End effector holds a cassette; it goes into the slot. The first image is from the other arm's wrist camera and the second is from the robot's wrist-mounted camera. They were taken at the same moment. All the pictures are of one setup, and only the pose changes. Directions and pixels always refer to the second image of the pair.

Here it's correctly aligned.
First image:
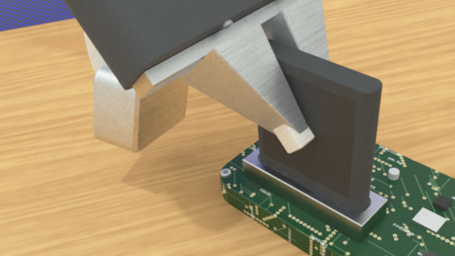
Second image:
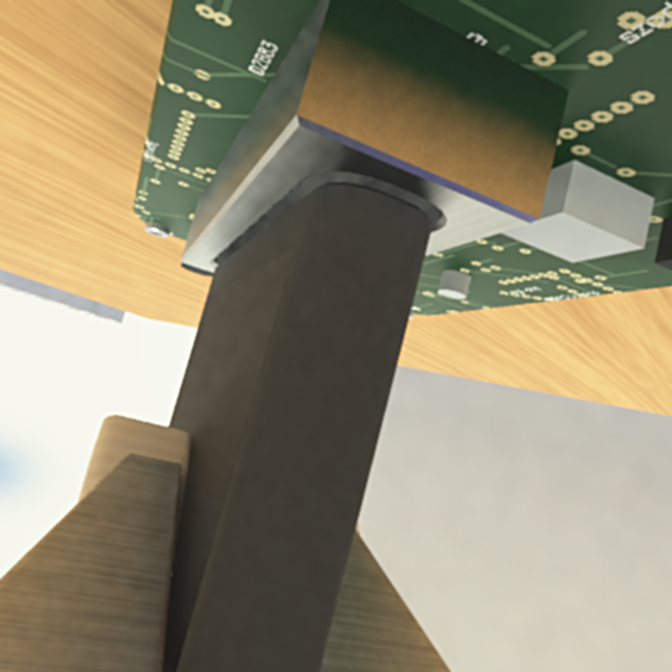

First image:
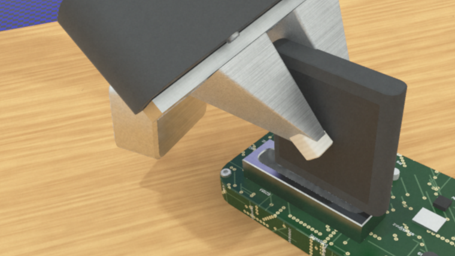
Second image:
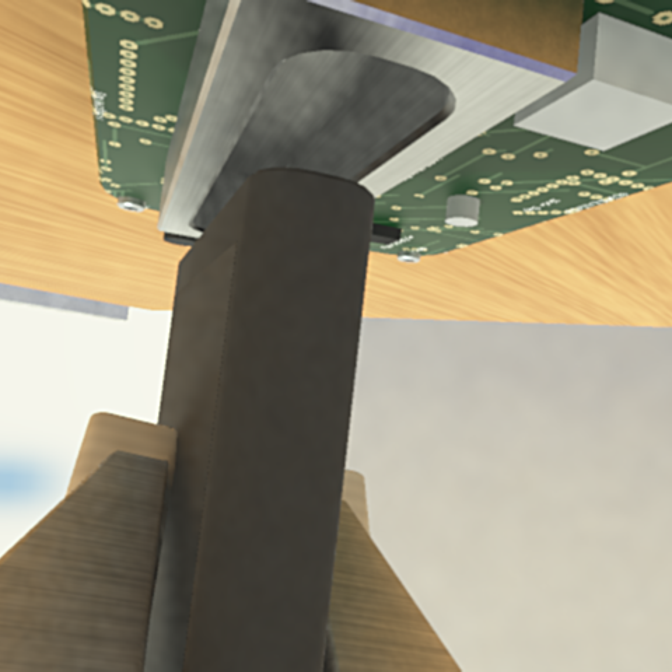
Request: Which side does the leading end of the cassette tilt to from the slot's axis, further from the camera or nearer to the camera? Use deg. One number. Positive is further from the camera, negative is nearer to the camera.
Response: 0

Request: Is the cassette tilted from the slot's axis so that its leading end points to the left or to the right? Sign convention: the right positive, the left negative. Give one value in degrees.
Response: 0

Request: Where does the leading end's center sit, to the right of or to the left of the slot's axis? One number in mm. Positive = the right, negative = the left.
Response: -2

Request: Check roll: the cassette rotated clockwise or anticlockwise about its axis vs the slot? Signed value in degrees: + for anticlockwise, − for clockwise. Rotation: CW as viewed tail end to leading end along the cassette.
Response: -1

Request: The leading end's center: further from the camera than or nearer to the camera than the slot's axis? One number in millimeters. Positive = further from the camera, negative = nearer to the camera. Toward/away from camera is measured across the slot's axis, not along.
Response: 9

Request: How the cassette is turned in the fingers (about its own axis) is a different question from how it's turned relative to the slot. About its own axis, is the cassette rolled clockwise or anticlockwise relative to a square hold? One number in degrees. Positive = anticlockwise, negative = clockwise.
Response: 0
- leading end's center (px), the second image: [247, 238]

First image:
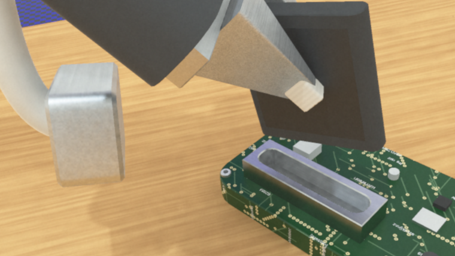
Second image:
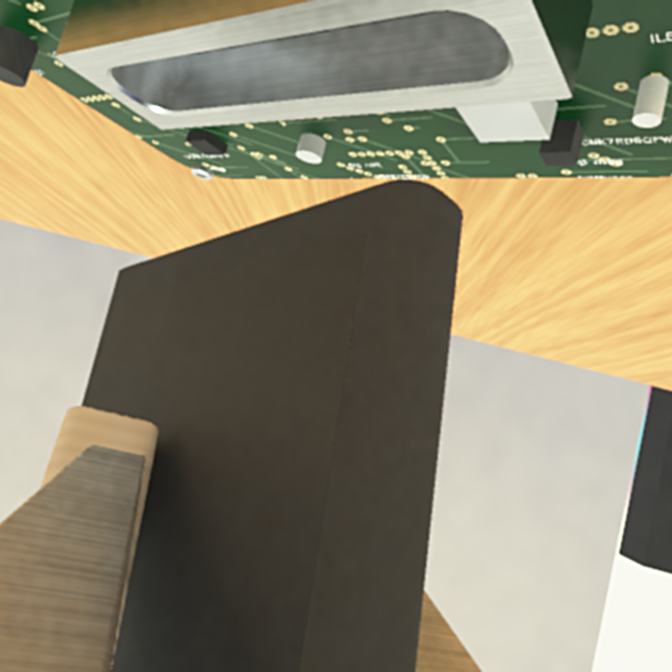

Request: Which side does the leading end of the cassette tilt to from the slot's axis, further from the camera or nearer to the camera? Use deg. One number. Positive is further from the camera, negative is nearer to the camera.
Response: 11

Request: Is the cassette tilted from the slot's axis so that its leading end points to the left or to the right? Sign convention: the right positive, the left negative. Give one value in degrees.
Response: -4

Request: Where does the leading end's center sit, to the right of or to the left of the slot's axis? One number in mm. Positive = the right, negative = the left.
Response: 4

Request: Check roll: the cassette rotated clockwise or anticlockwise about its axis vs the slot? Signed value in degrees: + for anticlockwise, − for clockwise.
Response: 11

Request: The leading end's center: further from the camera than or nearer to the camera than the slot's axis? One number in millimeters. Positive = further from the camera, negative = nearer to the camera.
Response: 4

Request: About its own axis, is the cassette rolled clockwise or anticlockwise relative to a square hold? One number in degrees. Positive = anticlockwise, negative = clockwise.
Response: -25
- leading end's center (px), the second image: [257, 249]

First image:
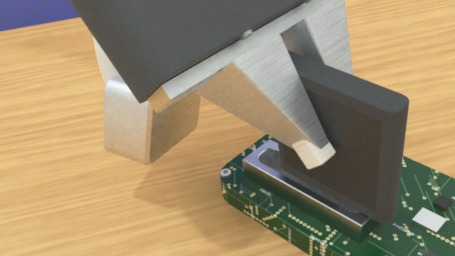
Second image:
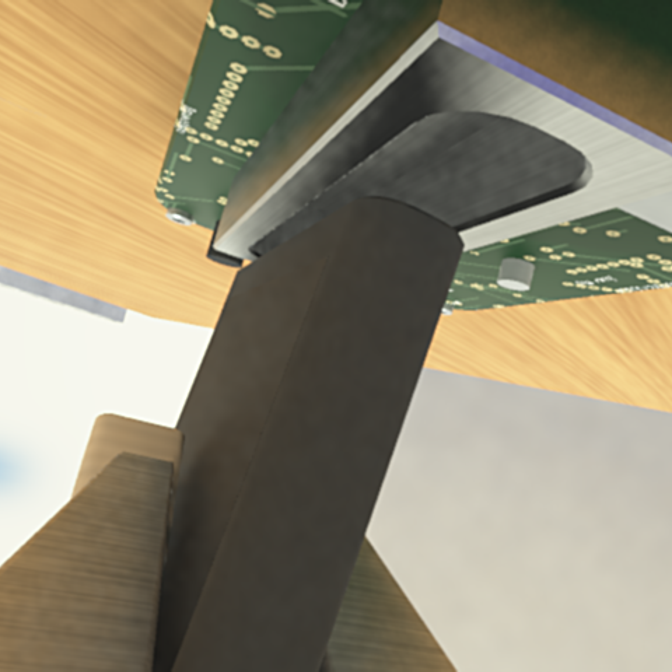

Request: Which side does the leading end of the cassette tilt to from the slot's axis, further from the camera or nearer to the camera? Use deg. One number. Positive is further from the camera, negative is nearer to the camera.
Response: 1

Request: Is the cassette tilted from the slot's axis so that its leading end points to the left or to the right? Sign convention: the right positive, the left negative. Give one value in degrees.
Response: 5

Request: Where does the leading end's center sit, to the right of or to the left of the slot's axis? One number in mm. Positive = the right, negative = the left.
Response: -3

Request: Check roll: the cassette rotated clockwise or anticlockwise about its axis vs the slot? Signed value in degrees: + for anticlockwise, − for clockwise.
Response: 0

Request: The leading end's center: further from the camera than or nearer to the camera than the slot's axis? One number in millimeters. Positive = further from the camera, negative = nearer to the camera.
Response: 11

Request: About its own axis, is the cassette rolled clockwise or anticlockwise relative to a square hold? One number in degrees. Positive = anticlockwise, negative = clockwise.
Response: 0
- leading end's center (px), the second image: [317, 261]
